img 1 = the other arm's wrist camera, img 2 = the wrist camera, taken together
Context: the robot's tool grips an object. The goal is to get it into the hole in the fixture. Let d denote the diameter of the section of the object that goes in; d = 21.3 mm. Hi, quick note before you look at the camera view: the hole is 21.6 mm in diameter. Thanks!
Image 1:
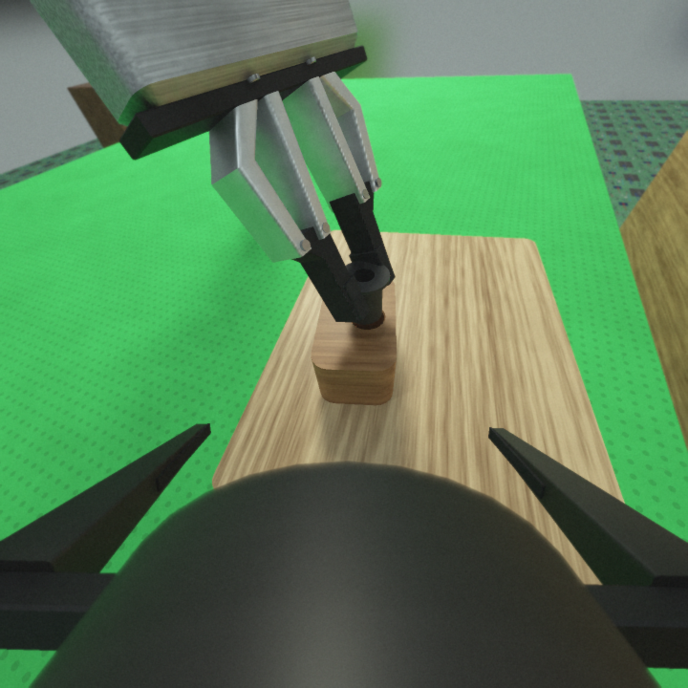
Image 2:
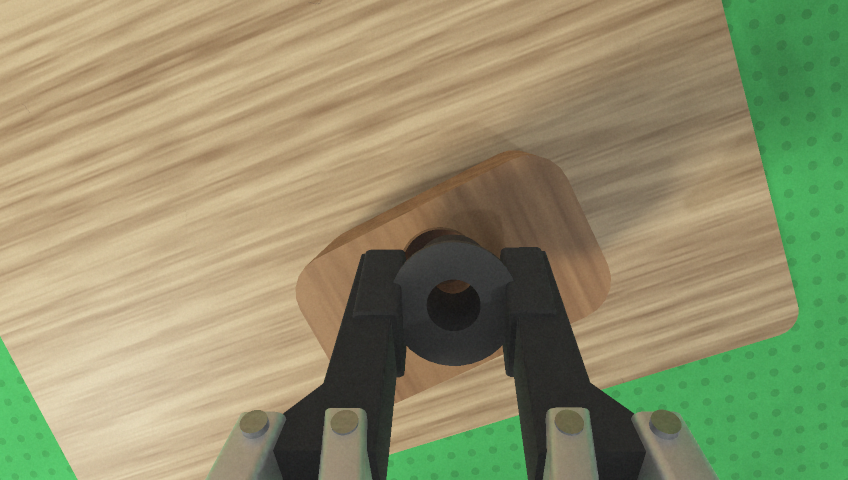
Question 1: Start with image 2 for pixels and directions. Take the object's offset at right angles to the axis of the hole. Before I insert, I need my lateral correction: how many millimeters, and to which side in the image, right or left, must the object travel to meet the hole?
3.6 mm, left

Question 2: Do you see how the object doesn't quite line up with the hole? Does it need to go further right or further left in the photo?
It needs to go further left.

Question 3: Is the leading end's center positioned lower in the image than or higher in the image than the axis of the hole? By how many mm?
Higher, 0.2 mm
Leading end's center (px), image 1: x=364, y=312
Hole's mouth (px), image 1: x=367, y=316
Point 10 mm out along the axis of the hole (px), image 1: x=367, y=305
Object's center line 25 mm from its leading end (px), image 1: x=363, y=280
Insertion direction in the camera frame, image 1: [0.07, 0.64, 0.76]
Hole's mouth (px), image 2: x=439, y=266
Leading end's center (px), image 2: x=452, y=272
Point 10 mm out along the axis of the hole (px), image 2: x=439, y=276
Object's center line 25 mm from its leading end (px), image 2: x=453, y=300
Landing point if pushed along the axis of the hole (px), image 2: x=452, y=266
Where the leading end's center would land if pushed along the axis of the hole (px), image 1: x=365, y=320

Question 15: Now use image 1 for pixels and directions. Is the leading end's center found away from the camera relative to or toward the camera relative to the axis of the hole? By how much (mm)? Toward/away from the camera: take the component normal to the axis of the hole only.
Toward, 3.2 mm

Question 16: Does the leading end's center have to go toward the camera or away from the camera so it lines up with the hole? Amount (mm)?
Away, 3.2 mm
